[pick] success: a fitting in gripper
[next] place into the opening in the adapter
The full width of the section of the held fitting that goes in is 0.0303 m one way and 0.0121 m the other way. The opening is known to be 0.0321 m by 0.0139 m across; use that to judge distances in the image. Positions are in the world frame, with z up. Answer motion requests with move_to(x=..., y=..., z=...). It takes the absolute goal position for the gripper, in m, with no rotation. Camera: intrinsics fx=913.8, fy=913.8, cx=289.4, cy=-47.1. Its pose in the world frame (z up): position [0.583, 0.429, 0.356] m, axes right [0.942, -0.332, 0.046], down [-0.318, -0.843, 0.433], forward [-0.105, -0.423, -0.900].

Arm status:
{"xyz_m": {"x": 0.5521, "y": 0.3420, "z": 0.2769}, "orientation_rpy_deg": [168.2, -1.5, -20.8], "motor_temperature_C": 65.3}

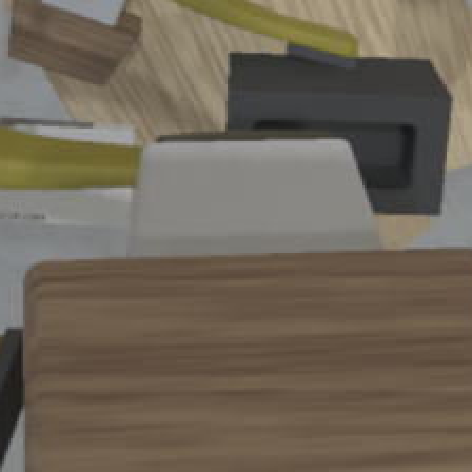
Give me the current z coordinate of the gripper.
0.2769 m
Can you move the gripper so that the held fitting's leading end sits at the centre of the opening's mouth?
move_to(x=0.5643, y=0.3246, z=0.2640)
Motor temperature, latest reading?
65.3 C
